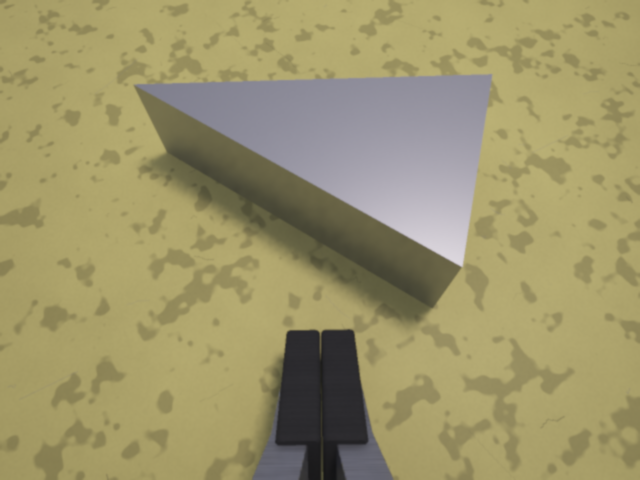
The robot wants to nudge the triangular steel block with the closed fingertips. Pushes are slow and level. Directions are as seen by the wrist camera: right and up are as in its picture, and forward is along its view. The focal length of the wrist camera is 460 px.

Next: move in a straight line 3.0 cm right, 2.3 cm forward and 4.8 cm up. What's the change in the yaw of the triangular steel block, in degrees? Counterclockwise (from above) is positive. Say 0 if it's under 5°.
49

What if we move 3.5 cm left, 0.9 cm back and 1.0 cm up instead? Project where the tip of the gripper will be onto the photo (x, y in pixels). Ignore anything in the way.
(155, 317)

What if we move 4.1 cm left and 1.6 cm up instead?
(142, 284)
